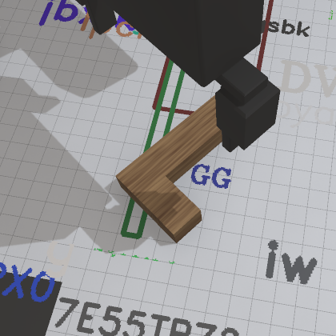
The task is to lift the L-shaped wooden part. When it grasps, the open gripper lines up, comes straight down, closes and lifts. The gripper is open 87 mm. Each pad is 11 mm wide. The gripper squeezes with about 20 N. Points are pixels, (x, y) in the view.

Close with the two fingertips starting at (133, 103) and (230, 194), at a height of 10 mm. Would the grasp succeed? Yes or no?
Yes
